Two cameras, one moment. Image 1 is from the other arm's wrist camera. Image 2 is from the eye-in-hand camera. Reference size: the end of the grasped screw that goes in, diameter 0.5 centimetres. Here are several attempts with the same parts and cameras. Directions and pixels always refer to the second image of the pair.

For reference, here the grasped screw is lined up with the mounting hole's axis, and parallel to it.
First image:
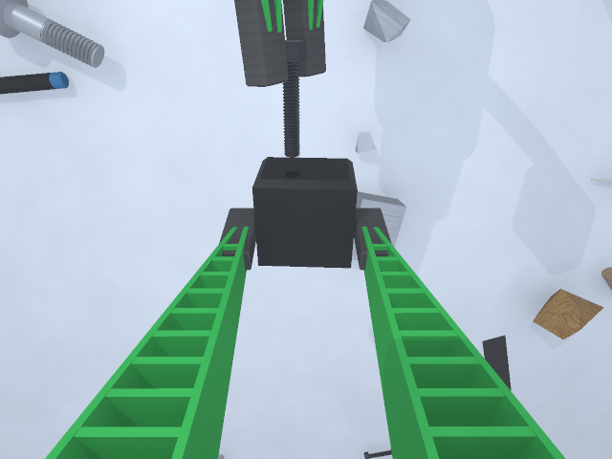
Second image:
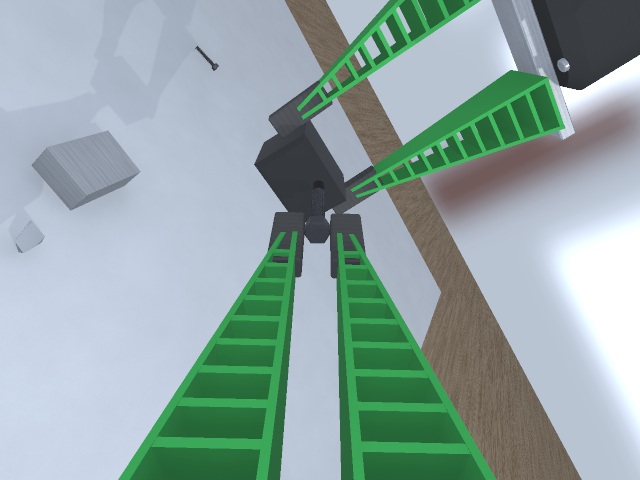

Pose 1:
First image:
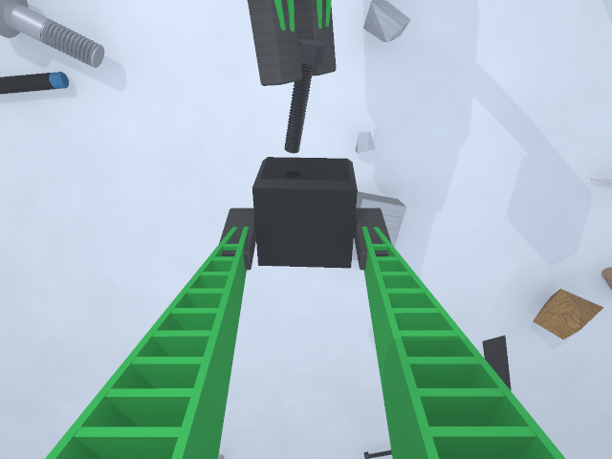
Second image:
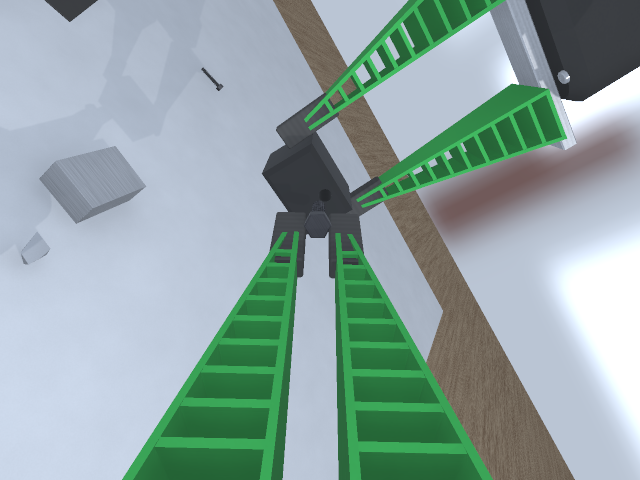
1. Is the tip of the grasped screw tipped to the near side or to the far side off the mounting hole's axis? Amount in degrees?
far side, 11.2°

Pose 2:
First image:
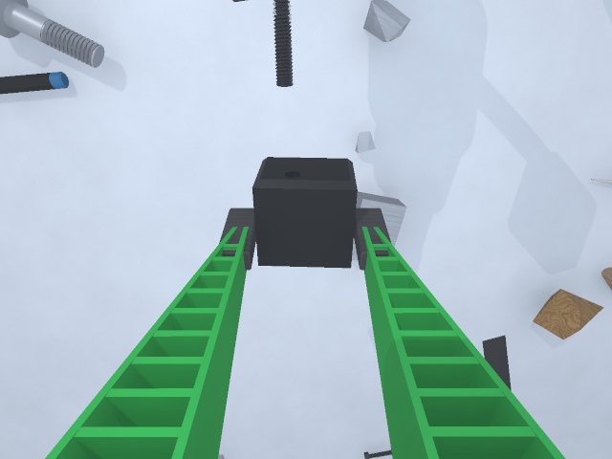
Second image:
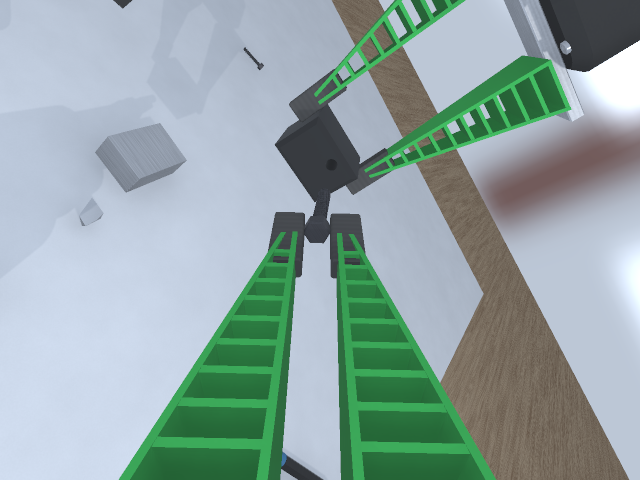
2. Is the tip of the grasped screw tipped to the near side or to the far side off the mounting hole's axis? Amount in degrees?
far side, 1.1°
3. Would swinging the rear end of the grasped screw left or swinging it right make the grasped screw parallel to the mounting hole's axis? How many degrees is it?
left, 1.7°

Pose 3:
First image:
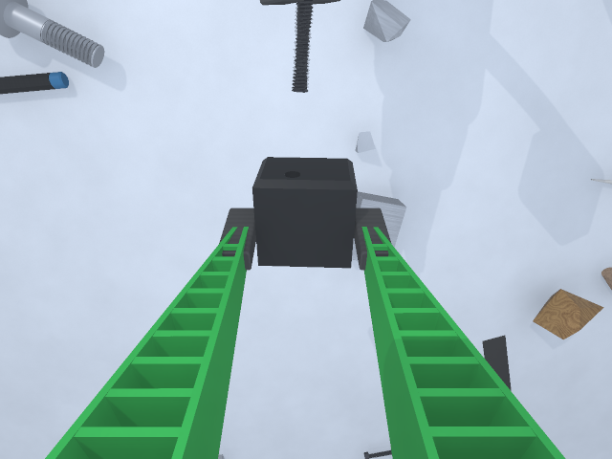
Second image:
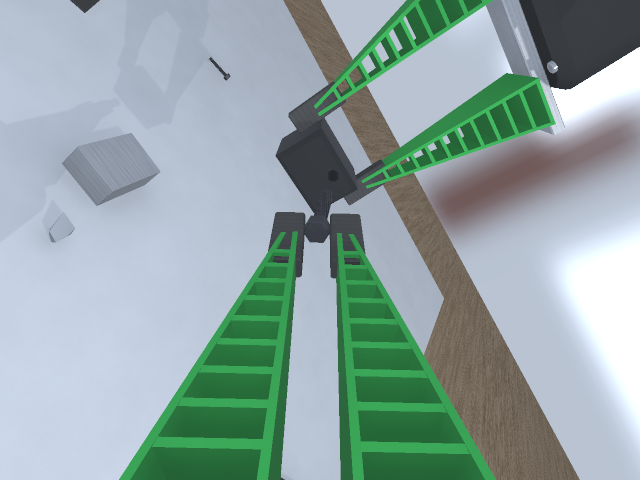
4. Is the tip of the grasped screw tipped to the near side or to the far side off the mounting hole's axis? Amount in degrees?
far side, 0.3°
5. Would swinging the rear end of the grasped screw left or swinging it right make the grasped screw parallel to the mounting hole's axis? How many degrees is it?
right, 6.2°

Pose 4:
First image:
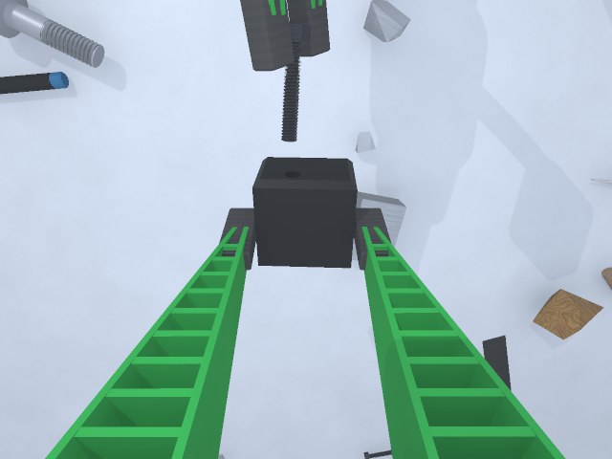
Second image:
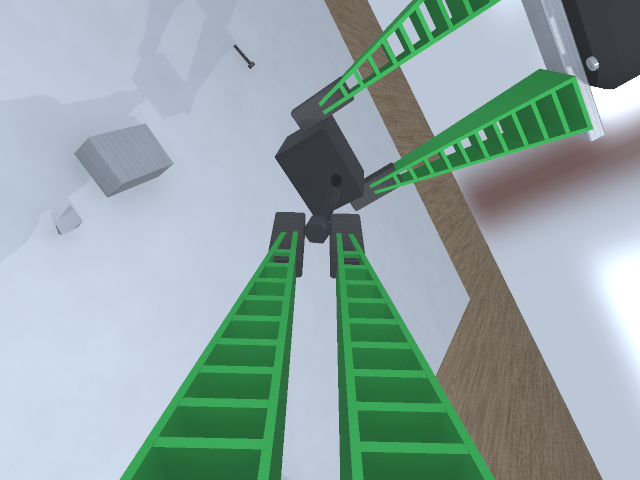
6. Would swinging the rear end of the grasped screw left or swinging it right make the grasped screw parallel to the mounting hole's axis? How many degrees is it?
right, 6.6°
